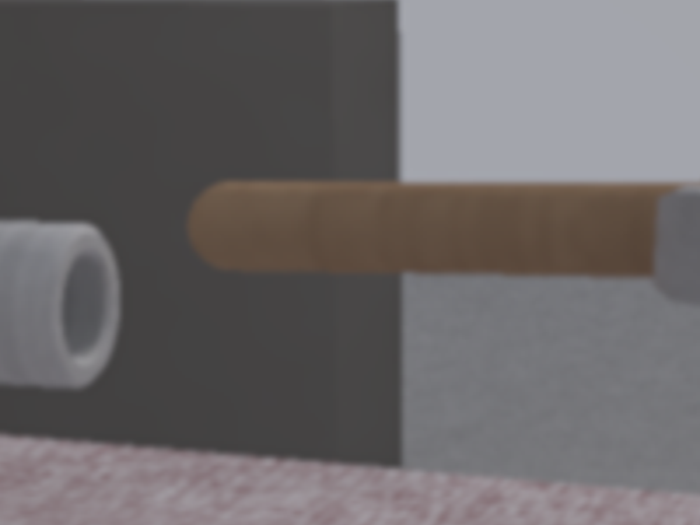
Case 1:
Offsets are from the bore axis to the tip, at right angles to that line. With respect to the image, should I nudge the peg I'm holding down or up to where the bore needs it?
down

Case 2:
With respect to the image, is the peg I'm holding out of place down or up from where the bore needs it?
up

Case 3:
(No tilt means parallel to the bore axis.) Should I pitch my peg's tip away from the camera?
No.

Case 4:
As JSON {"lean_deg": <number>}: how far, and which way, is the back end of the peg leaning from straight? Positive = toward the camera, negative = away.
{"lean_deg": 7}

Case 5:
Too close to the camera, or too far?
Too close.

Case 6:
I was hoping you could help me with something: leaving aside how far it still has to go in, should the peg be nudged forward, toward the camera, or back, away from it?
back

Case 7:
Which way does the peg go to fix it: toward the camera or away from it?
Away from the camera, 1.3 mm.
